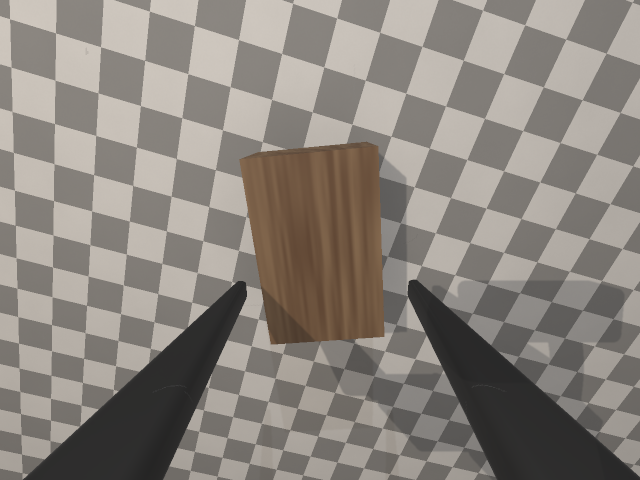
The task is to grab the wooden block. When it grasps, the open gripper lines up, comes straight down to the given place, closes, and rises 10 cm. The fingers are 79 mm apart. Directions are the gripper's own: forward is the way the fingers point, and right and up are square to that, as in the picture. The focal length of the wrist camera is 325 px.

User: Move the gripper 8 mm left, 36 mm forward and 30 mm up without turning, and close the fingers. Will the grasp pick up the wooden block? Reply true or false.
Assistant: true

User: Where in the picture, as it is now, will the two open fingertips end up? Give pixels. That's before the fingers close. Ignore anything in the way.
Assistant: [242, 211] and [382, 210]

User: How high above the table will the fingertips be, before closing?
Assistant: 16 mm

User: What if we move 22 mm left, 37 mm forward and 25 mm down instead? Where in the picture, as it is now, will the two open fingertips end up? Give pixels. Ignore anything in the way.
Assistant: [228, 296] and [355, 295]

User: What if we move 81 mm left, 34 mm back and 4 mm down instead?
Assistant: [25, 339] and [221, 338]

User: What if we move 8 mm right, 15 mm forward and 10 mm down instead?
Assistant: [268, 291] and [414, 290]

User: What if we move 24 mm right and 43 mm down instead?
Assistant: [299, 360] and [448, 360]

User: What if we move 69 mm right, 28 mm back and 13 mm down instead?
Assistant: [397, 347] and [588, 346]

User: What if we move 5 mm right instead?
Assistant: [257, 289] and [419, 287]

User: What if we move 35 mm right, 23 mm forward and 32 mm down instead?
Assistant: [319, 319] and [454, 318]

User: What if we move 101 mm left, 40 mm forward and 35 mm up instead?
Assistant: [82, 203] and [217, 201]
